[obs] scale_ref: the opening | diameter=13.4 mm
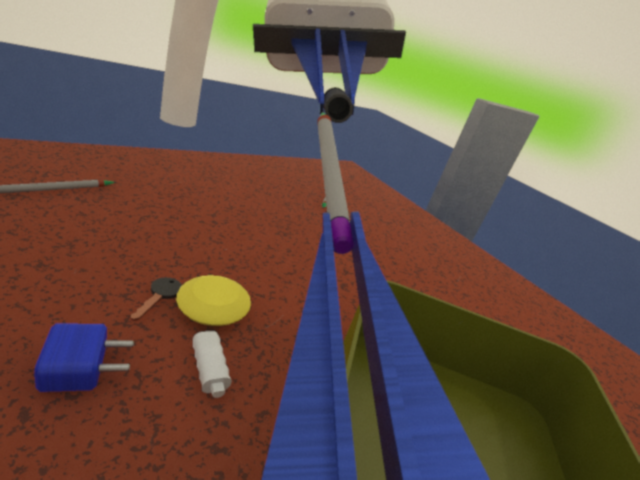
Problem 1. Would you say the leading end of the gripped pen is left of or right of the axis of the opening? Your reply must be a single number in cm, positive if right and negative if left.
-0.97

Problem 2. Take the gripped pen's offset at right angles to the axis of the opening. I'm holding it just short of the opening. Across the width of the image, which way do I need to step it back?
To the right.

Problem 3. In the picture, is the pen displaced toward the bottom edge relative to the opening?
Yes

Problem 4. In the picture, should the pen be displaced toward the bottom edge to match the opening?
No

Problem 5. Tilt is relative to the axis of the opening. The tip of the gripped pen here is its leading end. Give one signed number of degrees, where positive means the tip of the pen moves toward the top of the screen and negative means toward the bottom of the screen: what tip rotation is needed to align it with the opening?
-10

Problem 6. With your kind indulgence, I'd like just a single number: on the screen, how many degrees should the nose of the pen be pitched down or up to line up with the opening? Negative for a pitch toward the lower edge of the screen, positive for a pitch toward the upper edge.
-10°

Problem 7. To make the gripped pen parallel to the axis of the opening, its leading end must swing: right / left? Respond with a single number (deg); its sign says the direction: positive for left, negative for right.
0

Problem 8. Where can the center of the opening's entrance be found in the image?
[338, 108]

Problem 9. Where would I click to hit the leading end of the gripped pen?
[322, 112]

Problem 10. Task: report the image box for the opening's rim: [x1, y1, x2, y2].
[327, 96, 350, 120]

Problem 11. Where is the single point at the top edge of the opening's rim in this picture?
[339, 96]

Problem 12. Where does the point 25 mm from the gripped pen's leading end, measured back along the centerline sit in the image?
[325, 128]

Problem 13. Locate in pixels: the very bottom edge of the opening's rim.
[338, 120]

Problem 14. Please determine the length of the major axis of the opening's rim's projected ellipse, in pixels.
23

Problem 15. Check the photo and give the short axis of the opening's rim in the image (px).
22

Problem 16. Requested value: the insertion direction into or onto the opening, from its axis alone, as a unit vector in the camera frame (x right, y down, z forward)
[-0.04, -0.46, 0.89]

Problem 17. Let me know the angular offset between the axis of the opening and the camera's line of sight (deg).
10

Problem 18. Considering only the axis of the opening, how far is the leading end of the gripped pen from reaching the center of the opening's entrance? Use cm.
Hard to tell from nearly end-on: about 0.00 to 1.60 cm. A look from the side would help.

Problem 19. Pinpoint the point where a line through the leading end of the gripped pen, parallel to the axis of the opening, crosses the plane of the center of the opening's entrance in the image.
[322, 112]

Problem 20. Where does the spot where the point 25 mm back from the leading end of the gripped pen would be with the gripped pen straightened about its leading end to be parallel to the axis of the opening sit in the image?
[324, 120]
